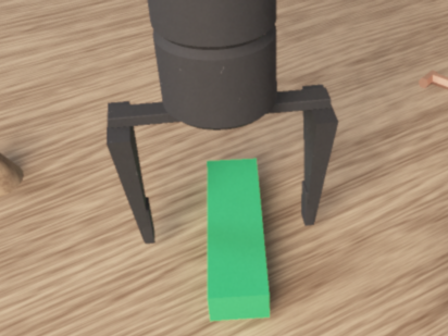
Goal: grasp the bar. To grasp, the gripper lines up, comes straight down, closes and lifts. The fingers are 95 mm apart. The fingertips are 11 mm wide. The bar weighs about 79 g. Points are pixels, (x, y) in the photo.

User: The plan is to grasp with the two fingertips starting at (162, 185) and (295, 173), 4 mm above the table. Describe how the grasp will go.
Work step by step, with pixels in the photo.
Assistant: Way in: clear.
The fingers overlap it by 15 mm from their tips.
Width at the pads: 34 mm
Once gripped, the pads press on it head-on.
Weight: about 79 g
Center of mass: (235, 231), 63 mm horizontally from the middle of where it's gripped
The pads can hold that.
Answer: It's held firmly, and lifts cleanly.
